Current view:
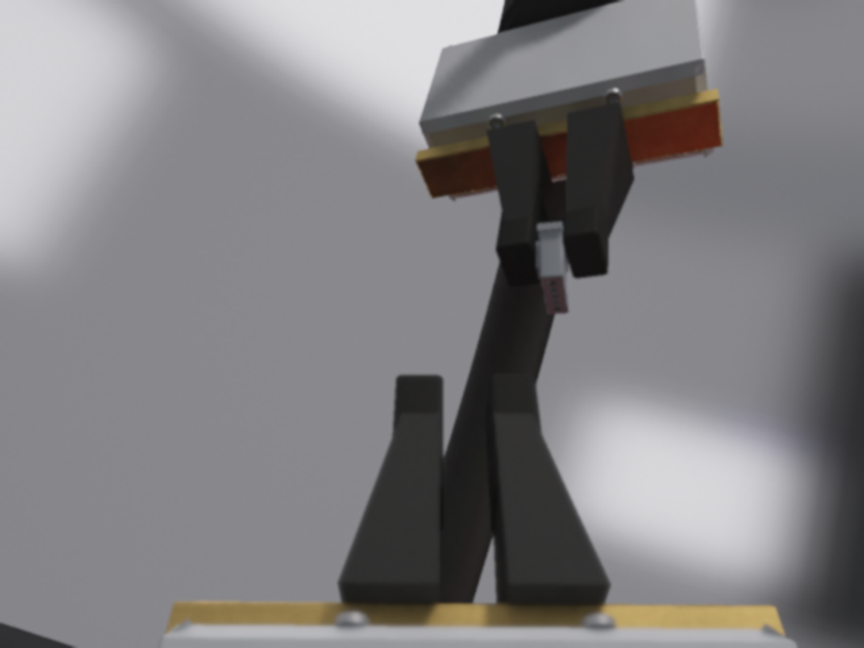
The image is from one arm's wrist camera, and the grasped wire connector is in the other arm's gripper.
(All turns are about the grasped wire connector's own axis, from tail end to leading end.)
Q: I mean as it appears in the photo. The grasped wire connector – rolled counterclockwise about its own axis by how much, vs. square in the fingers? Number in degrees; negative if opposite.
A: -8
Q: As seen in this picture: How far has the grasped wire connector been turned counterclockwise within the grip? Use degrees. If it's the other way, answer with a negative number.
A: -8
